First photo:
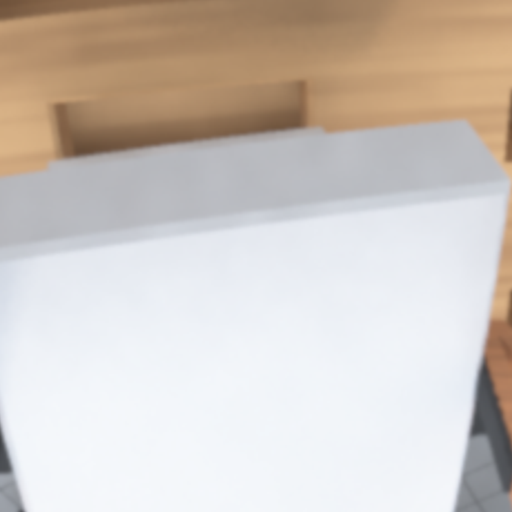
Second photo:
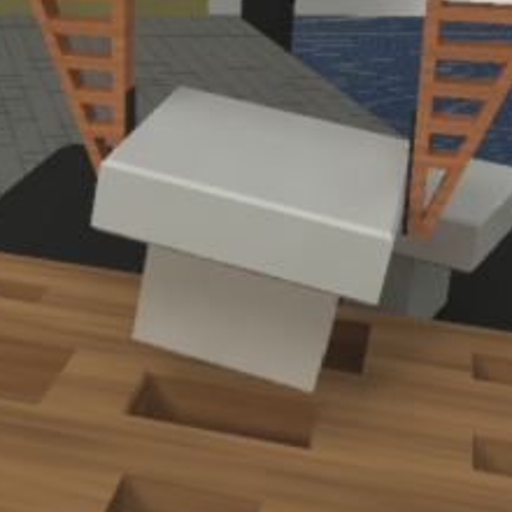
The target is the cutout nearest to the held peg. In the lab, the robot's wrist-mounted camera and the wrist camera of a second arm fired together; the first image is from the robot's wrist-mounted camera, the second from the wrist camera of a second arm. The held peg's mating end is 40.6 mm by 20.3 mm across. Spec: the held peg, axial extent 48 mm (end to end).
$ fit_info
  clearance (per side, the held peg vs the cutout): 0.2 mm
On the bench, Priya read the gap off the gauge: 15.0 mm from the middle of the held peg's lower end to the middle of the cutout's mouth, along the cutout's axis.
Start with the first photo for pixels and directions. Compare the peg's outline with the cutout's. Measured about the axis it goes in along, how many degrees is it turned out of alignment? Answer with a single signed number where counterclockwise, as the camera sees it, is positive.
-2 degrees
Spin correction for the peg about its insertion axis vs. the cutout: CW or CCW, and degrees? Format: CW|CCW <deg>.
CCW 2
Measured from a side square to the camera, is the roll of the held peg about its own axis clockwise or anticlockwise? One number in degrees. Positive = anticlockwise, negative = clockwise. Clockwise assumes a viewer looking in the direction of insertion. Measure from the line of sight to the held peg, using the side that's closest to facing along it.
-10
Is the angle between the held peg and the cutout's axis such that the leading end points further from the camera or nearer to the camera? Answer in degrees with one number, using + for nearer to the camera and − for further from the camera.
1
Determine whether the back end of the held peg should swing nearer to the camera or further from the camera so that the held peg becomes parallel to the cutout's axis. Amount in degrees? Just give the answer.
1 deg nearer
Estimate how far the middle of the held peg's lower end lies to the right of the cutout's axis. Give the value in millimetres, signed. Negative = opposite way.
0
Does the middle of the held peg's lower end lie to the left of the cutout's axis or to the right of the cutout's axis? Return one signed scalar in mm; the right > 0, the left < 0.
0
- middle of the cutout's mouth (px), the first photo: (185, 149)
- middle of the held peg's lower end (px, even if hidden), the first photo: (189, 196)
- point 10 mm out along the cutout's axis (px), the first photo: (187, 180)
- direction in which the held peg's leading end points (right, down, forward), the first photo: [-0.19, -0.64, 0.74]
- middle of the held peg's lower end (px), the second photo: (230, 347)
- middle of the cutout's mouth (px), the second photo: (224, 406)
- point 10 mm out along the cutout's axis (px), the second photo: (227, 367)
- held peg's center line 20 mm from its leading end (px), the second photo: (246, 269)
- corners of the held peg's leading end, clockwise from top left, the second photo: (160, 307), (319, 353), (306, 392), (138, 341)
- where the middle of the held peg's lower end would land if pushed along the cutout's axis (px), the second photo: (225, 406)
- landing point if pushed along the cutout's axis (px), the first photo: (186, 148)
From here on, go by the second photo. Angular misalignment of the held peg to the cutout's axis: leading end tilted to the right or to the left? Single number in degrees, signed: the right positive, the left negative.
-7
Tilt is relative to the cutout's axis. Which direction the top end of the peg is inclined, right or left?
It is inclined to the right.
